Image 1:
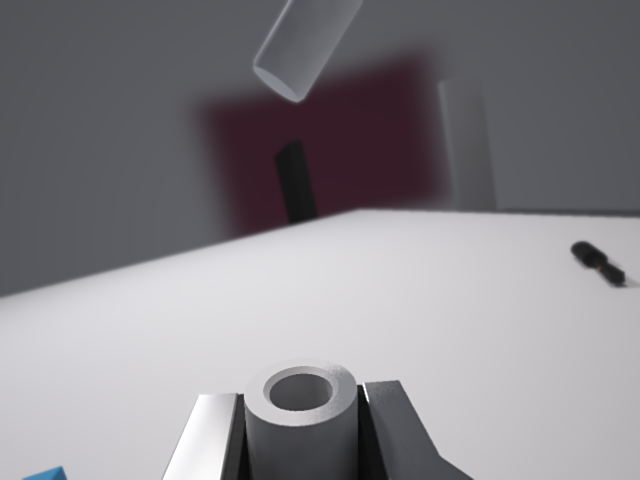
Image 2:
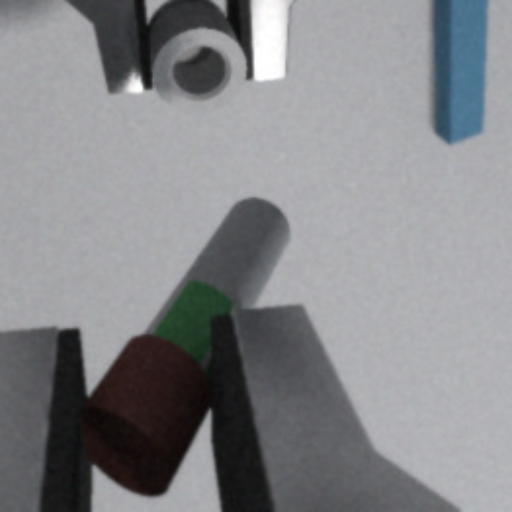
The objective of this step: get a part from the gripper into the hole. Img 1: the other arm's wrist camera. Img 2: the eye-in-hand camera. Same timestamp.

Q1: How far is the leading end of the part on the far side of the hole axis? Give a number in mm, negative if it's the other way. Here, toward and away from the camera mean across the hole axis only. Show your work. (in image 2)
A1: Image 2: tip at (261, 222), hole at (200, 72)
Image 1: tip at (276, 85), hole at (301, 386)
Let g be the gap along the axis, d the offset away from image 2's camera, and s the offset to the right in image 2
s ≈ 2.2 mm
In image 2 it looks 24.7 mm out along the axis: 0.46 g + 0.89 d - 0.01 s = 24.7
In image 1 it looks 46.2 mm out along the axis: 0.84 g + 0.52 d - 0.13 s = 46.2
Solving: g = 56.1 mm, d = -1.2 mm
=> -1.2

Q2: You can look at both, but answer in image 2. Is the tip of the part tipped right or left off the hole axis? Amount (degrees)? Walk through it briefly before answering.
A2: Tip at (261, 222)
30 mm back along its center line: (165, 378)
If it were straight, that would be at (322, 398)
The difference has a component of 145.4 px left
At about 8.84 px/mm, that's 145.4 / 8.84 = 16.4 mm
Its rear end leans asin(16.4 / 30) = 33° that way, so its tip points right
=> right, 33 deg
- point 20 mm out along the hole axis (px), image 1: (296, 288)
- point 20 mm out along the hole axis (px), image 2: (213, 115)
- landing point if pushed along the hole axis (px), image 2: (207, 66)
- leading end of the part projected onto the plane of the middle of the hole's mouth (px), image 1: (291, 391)
